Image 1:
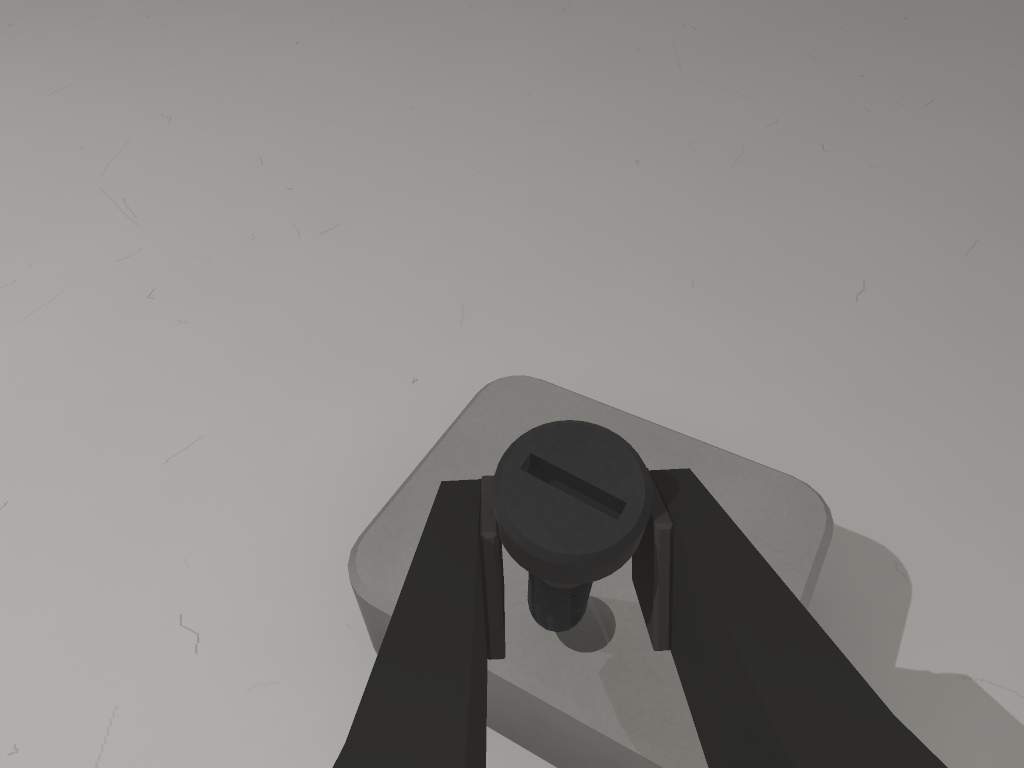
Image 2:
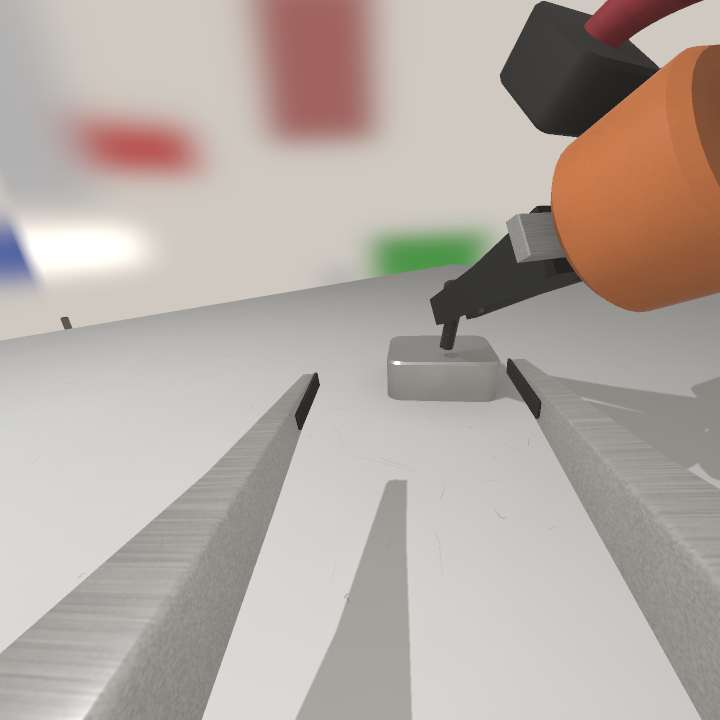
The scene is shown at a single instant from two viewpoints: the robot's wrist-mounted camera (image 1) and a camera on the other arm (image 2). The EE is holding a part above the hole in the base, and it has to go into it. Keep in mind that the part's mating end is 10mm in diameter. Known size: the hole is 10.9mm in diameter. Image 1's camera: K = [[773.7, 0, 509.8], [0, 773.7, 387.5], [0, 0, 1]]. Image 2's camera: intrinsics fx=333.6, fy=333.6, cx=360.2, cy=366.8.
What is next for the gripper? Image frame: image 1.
Tilt the part's tail end 2° left and 11° to the far side, pivoting on its tip. Move the part 4.9 mm right. Then guide it straight in.
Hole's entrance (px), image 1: (584, 623)
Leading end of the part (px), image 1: (556, 603)
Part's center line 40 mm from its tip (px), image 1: (569, 507)
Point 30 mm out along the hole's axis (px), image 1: (592, 526)
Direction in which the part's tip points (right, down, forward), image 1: [0.01, 0.53, 0.85]
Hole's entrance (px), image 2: (451, 355)
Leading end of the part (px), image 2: (446, 347)
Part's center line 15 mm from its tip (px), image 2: (450, 328)
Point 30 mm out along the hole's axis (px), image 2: (453, 314)
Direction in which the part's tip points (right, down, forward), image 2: [-0.05, 0.84, 0.54]
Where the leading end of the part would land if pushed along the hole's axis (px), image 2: (445, 356)
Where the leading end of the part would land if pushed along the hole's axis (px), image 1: (556, 623)
